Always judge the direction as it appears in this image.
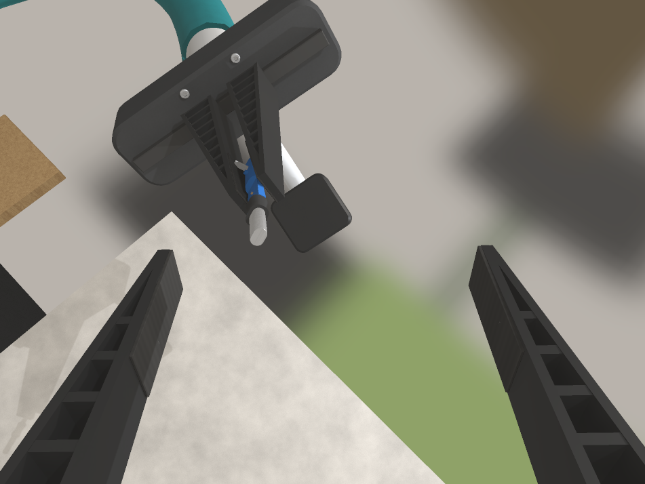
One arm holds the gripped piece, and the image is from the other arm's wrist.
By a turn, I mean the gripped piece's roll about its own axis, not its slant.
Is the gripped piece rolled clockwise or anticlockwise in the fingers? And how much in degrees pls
Anticlockwise, 27°
